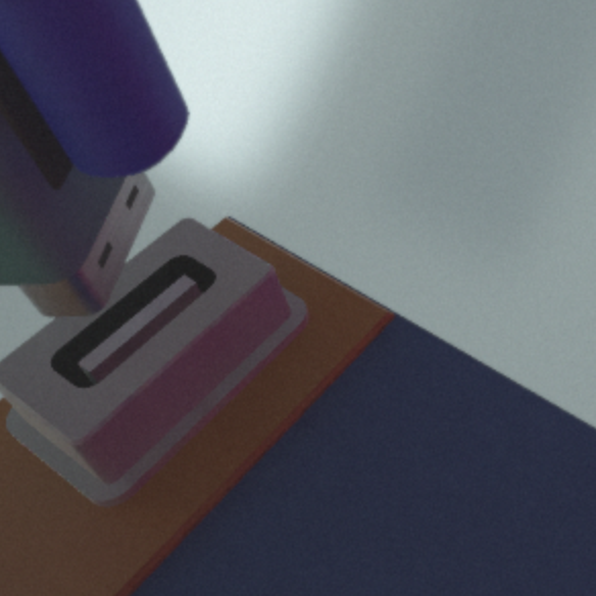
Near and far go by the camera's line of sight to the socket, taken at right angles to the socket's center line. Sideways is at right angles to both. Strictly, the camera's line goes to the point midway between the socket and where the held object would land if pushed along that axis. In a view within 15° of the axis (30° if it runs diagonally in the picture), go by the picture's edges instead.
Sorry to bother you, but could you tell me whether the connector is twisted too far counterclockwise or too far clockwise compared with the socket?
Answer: Counterclockwise
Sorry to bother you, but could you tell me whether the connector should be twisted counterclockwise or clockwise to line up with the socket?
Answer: Clockwise
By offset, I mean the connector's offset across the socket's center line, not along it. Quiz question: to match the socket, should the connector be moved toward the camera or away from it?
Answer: Toward it
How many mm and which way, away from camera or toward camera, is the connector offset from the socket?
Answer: 3.5 mm away from the camera.
